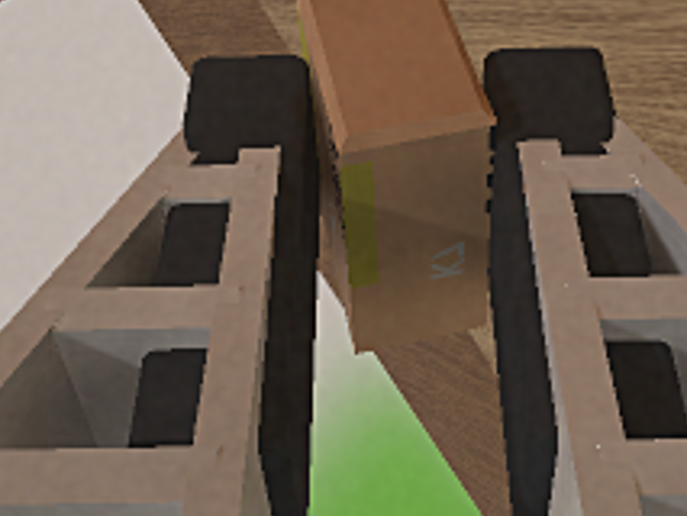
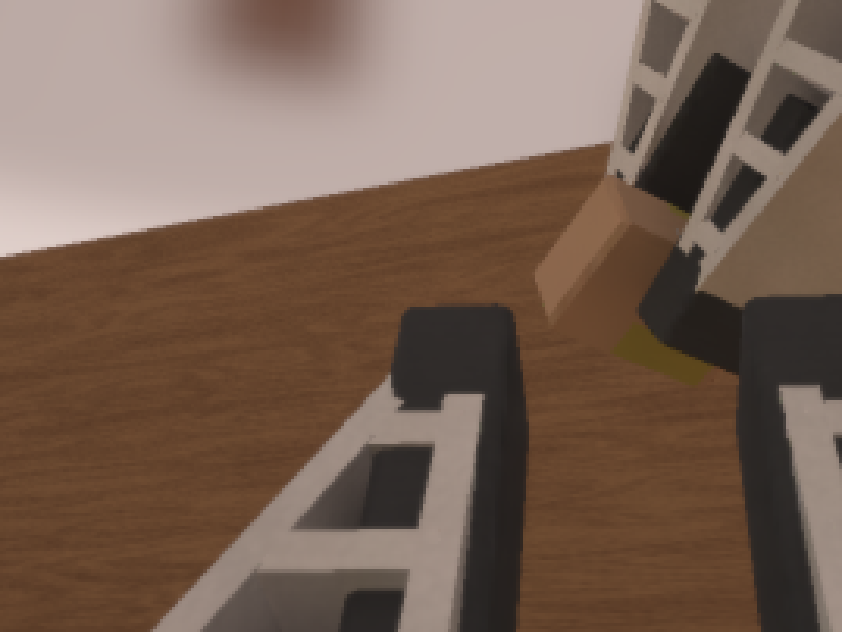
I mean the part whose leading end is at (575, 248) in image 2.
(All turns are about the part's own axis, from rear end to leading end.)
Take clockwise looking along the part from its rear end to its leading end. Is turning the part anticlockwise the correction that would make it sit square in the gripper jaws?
no

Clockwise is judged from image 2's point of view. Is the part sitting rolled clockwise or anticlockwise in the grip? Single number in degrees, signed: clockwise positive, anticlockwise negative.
12

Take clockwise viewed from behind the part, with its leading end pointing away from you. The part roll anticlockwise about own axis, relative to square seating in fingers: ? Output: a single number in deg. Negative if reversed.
12

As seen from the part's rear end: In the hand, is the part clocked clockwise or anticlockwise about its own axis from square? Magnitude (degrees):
12 deg anticlockwise

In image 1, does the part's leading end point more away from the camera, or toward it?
away
